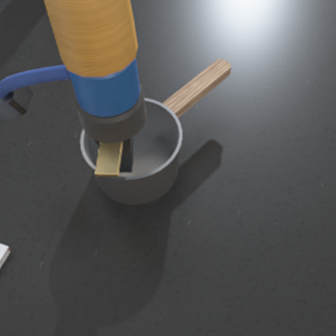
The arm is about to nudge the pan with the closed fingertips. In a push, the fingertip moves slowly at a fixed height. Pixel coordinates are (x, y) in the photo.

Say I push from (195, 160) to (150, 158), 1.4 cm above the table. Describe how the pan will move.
It slides along with almost no turn.

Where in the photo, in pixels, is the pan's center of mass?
(139, 151)

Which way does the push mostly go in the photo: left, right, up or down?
left
